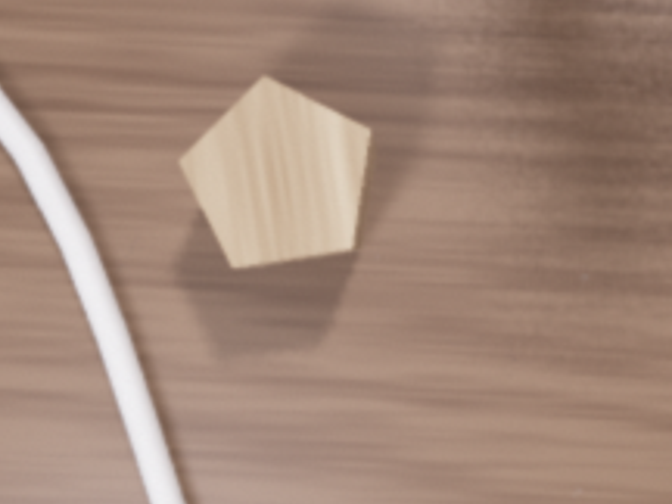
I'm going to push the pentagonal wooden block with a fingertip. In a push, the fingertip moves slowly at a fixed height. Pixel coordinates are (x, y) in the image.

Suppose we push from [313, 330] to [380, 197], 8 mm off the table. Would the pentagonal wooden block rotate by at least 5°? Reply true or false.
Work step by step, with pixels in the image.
In the image, it goes mostly up.
The center of mass is at [290, 182]. Projected to the push's height, it's at [295, 185].
The push's line passes right of the center of mass.
Pushing up, right of the center of mass, turns it counterclockwise.
Answer: true
